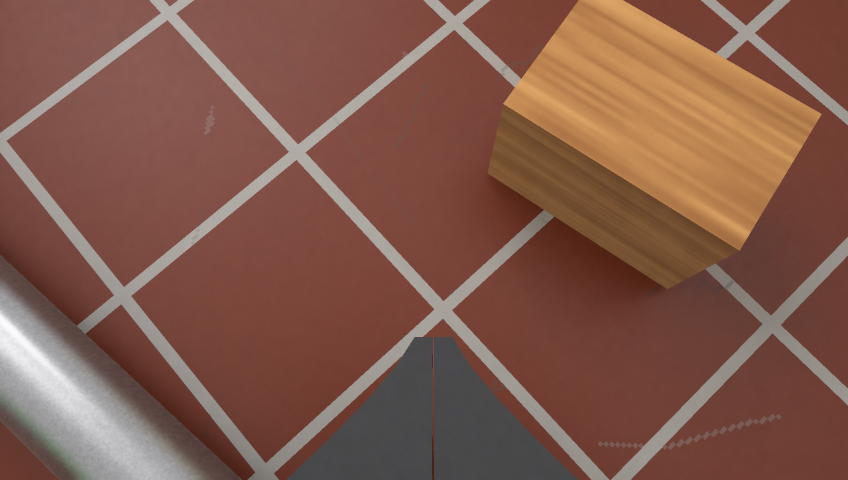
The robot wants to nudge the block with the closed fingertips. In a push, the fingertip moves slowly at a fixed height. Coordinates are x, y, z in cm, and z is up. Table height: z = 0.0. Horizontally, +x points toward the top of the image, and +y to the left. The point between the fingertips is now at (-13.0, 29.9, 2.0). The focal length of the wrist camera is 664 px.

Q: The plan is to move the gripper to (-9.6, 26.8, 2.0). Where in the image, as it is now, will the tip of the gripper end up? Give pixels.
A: (615, 167)

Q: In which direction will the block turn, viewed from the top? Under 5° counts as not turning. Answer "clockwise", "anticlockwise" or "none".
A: none

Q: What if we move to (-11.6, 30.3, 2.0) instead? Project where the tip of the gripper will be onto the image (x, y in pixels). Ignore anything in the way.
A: (410, 284)

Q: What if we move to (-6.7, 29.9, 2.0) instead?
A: (432, 16)
